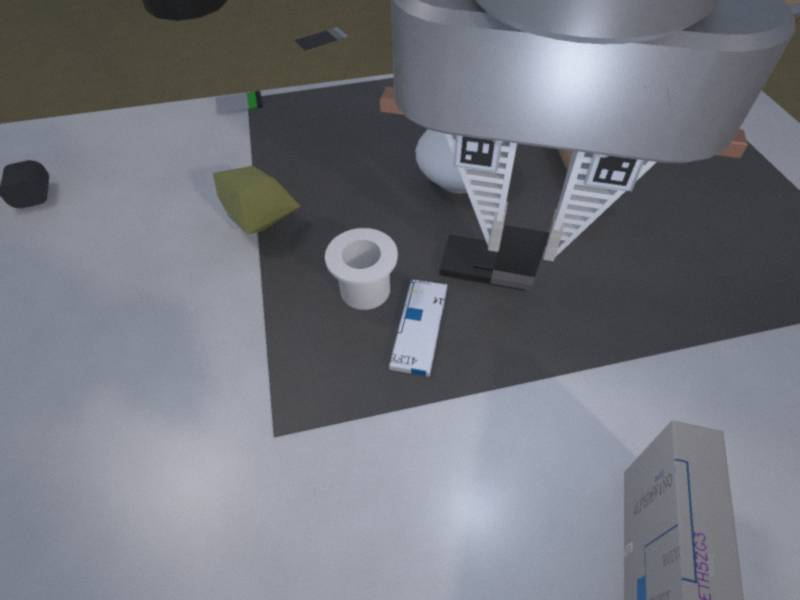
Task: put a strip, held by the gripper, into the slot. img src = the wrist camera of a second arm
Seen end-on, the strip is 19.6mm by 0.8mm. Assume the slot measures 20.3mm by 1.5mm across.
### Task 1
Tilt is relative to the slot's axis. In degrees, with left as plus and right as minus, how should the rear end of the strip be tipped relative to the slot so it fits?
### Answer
+2.1°
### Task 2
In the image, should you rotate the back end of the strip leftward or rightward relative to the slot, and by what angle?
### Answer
Leftward, 2.1°
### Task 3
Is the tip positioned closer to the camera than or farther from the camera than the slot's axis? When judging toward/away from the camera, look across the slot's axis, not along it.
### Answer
Closer
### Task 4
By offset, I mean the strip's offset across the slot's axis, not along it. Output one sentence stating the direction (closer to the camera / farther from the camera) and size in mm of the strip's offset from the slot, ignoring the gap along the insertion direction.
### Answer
The strip is 10.9 mm closer to the camera.
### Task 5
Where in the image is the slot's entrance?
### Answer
(494, 269)
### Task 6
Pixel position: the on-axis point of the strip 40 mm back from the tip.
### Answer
(527, 229)
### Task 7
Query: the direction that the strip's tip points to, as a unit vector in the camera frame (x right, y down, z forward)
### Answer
[-0.01, 0.61, 0.80]
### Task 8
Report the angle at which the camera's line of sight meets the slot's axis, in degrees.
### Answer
41.3 degrees
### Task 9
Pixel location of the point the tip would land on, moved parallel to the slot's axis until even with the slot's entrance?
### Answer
(509, 289)
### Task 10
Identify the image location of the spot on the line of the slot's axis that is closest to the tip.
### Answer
(495, 266)
